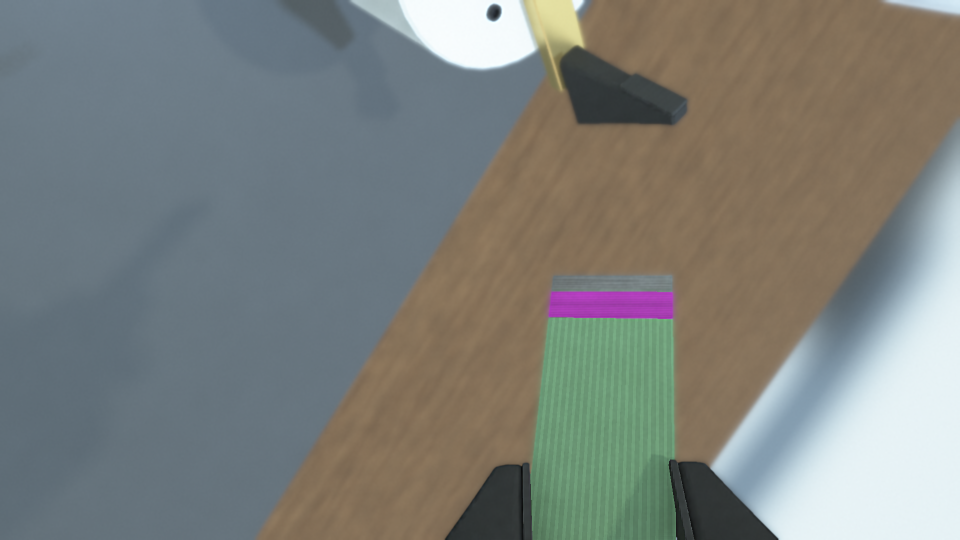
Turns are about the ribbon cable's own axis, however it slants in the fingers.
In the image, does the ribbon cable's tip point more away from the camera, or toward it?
away
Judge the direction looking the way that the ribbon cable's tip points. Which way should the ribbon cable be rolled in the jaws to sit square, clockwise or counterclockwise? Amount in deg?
clockwise, 7.9 degrees
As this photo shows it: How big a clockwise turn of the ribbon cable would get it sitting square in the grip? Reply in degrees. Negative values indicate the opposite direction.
7.9
